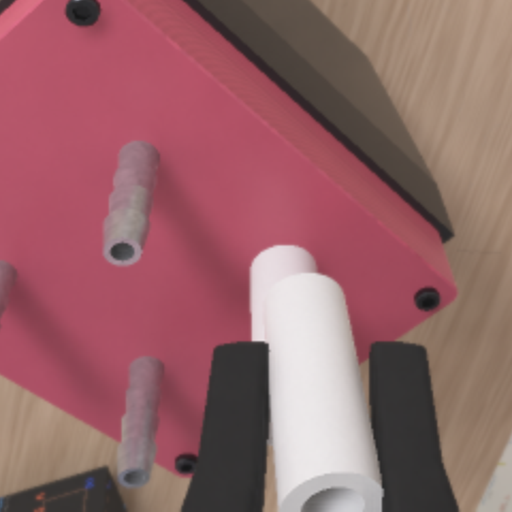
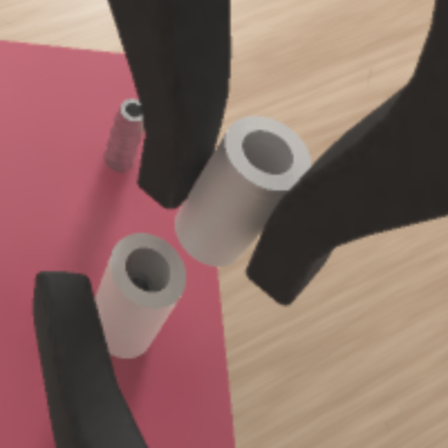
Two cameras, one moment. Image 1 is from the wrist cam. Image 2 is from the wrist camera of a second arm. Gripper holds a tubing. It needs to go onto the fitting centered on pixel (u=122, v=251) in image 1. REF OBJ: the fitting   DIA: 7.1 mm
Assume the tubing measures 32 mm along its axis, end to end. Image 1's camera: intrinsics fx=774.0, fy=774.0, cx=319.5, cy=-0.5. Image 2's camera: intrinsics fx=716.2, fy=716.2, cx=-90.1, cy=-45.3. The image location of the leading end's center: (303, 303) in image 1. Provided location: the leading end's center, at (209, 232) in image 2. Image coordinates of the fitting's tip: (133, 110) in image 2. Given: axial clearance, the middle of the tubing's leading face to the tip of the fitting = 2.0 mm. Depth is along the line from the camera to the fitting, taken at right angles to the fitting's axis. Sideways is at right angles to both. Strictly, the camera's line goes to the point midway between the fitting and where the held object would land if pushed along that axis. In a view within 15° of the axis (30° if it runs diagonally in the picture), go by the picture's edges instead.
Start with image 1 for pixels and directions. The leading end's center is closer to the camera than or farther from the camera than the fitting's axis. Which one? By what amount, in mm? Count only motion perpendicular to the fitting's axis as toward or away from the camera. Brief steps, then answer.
Image 1: leading end at (303, 303), fitting at (122, 251)
Image 2: leading end at (209, 232), fitting at (133, 110)
Let g be the gap along the axis, d the offset away from image 1's camera, and s the offset to the right in image 1
s ≈ 27.2 mm
In image 1 it looks 4.5 mm out along the axis: 0.7 g + 0.71 d - 0.11 s = 4.5
In image 2 it looks -16.9 mm out along the axis: 0.54 g - 0.73 d - 0.42 s = -16.9
Solving: g = 1.8 mm, d = 8.8 mm
So: 8.8 mm farther
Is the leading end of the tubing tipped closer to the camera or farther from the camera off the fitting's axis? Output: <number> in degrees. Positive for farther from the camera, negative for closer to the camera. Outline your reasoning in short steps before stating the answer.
Leading end at (303, 303)
30 mm back along its center line: (330, 495)
If it were straight, that would be at (323, 502)
The difference has a component of 6.6 px closer to the camera
At about 5.3 px/mm, that's 6.6 / 5.3 = 1.2 mm
Its back end leans asin(1.2 / 30) = 2° that way, so its leading end points farther from the camera
So: 2
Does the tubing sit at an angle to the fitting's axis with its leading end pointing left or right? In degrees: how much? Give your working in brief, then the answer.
Leading end at (303, 303)
30 mm back along its center line: (330, 495)
If it were straight, that would be at (323, 502)
The difference has a component of 6.4 px right
At about 8.37 px/mm, that's 6.4 / 8.37 = 0.8 mm
Its back end leans asin(0.8 / 30) = 2° that way, so its leading end points left
So: 2° left
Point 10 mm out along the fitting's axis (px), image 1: (112, 305)
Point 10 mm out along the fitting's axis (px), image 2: (141, 84)
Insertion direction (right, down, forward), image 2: [0.07, 0.68, 0.73]
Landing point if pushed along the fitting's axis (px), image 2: (206, 236)
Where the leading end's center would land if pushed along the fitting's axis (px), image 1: (302, 293)
